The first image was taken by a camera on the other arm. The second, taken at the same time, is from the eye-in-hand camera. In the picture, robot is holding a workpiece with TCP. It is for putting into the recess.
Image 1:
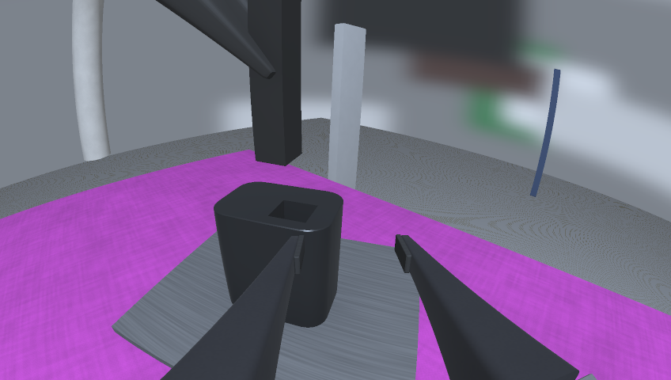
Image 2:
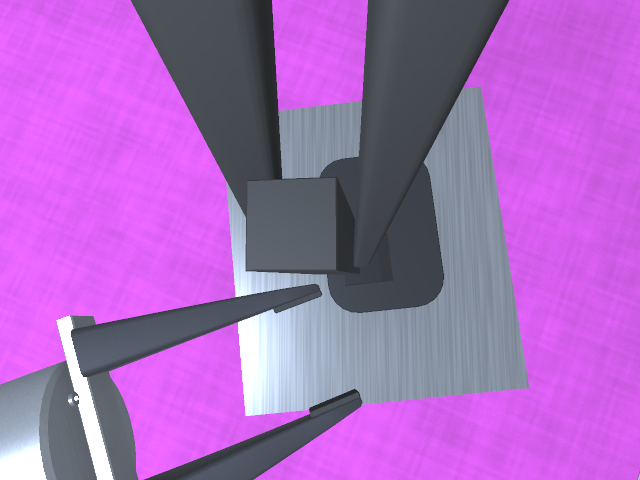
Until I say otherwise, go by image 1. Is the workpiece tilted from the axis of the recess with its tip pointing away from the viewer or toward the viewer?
away
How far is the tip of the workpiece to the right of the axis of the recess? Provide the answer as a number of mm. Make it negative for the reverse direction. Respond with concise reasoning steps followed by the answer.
Tip at [279, 157], recess at [293, 210]
Gap along the axis ≈ 31.6 mm
Pushed straight in, it lands at [280, 220]
Its miss has a component of 13.1 px to the left
Scale that way ≈ 1.99 px/mm
Offset = 13.1 / 1.99 = 6.6 mm
Answer: -6.6
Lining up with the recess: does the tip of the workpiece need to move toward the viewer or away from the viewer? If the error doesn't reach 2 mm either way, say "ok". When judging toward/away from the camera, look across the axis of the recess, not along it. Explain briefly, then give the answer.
Tip at [279, 157], recess at [293, 210]
Gap along the axis ≈ 31.6 mm
Pushed straight in, it lands at [280, 220]
Its miss has a component of 9.8 px toward the viewer
Scale that way ≈ 0.94 px/mm
Offset = 9.8 / 0.94 = 10.4 mm
Answer: away
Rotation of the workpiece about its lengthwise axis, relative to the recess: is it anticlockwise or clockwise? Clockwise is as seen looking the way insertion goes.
clockwise
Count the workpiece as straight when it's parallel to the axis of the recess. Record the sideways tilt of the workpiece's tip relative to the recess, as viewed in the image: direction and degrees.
Right, 2°
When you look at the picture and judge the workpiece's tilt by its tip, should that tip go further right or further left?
The tip should go further left.
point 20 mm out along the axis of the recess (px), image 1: [293, 174]
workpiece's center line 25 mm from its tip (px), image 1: [276, 101]
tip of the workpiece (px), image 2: [337, 252]
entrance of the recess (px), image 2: [366, 259]
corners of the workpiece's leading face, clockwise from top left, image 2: [316, 231], [359, 230], [360, 274], [316, 274]
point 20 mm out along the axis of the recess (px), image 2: [370, 256]
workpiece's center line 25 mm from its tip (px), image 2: [328, 246]
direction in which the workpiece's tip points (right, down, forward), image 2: [0.15, 0.09, 0.98]
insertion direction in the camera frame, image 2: [0.04, 0.11, 0.99]
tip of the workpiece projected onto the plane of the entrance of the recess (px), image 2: [337, 258]
